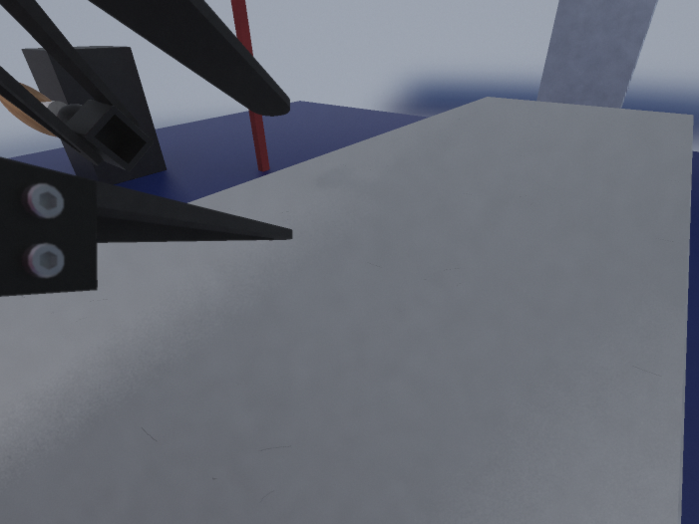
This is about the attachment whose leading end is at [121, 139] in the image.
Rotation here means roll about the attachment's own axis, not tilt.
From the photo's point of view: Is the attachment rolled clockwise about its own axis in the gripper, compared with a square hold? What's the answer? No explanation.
No
